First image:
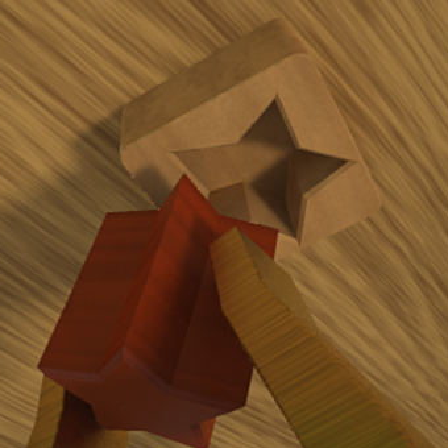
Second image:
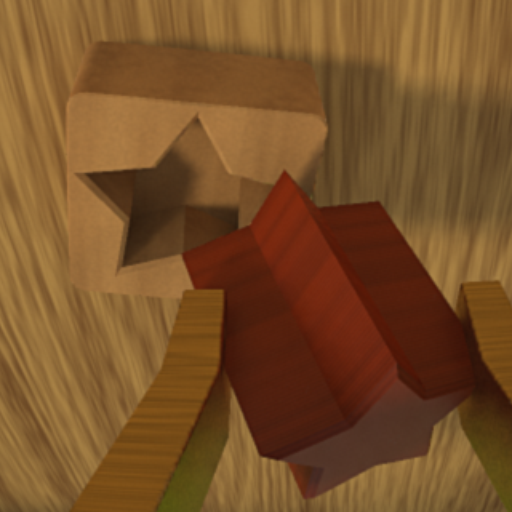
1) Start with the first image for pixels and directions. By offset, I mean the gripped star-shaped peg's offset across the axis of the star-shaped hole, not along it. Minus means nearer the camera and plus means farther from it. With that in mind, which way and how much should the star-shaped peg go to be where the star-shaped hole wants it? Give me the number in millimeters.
-6 mm

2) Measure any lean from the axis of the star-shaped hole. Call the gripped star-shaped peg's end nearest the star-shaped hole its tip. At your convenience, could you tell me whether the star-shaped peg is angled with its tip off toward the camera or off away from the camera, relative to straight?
Toward

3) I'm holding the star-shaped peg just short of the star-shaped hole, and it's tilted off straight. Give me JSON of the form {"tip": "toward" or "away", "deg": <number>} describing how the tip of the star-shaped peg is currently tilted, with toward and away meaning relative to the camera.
{"tip": "toward", "deg": 4}

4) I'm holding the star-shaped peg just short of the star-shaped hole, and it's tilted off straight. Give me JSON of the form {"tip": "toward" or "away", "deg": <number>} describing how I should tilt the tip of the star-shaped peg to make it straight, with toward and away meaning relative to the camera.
{"tip": "away", "deg": 4}

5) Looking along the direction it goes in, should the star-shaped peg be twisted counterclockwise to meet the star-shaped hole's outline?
No.

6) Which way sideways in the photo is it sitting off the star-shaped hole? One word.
left

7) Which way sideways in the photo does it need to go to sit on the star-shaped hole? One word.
right

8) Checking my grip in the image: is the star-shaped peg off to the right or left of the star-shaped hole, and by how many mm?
Left, 17 mm

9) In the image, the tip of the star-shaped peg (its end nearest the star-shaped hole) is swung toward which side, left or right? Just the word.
right

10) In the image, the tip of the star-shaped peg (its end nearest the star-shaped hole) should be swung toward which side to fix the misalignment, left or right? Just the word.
left

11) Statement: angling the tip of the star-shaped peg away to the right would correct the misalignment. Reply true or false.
false
